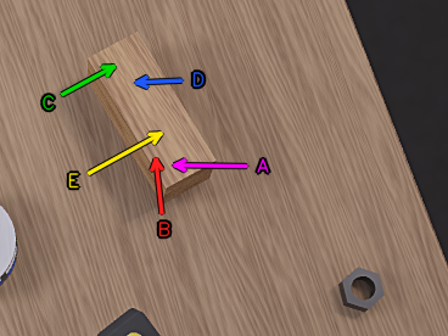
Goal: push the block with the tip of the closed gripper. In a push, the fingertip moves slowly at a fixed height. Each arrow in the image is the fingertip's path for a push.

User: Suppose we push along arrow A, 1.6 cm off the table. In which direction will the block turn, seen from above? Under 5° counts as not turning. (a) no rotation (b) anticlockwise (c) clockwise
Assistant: c
